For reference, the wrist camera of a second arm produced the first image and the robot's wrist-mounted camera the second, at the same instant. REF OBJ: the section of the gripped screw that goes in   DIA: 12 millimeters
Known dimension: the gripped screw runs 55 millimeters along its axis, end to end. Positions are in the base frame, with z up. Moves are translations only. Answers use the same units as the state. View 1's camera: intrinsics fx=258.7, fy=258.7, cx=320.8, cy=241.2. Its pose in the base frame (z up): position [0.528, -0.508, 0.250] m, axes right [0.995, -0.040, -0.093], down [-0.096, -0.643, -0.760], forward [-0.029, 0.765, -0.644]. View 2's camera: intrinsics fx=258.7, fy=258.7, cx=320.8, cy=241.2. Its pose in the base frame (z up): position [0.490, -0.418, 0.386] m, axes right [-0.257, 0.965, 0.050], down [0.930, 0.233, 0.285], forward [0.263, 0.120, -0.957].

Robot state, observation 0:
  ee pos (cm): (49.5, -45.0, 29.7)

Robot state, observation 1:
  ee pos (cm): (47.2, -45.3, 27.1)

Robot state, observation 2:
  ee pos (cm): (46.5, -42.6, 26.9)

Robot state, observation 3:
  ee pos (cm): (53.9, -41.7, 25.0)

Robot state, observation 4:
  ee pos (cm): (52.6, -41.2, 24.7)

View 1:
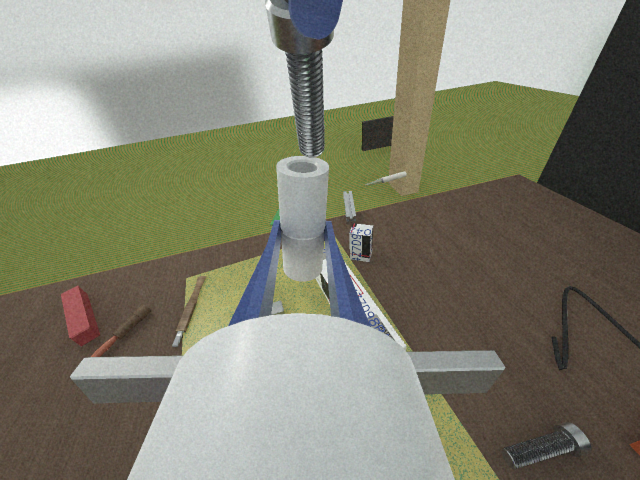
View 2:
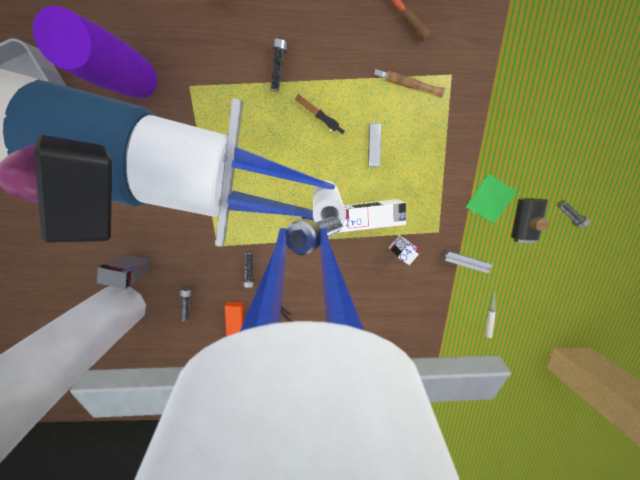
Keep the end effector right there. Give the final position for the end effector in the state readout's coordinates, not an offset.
(52.6, -41.2, 24.7)
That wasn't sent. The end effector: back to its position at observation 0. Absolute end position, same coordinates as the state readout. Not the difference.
(49.5, -45.0, 29.7)
